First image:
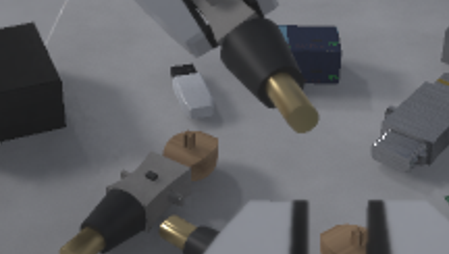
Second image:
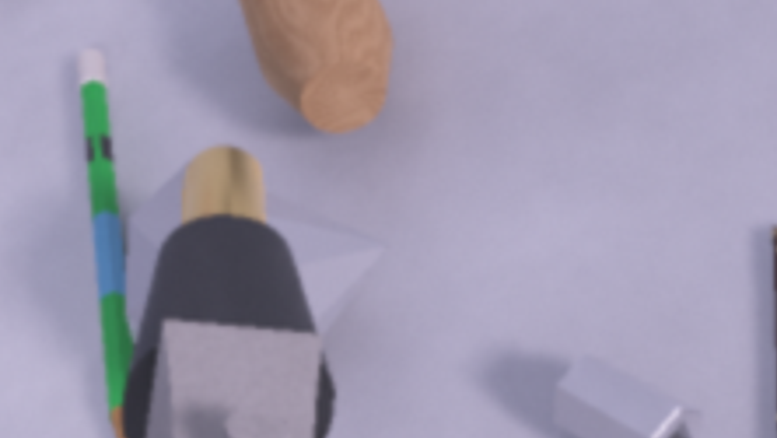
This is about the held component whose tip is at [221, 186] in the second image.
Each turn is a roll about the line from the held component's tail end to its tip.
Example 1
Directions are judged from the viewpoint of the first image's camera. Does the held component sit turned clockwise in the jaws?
No
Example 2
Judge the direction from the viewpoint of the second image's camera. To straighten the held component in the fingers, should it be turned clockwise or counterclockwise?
Counterclockwise
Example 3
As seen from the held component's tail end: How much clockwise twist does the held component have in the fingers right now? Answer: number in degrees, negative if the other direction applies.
+7
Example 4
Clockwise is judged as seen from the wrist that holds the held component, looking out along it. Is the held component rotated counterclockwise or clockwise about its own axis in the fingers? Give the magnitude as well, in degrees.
7° clockwise
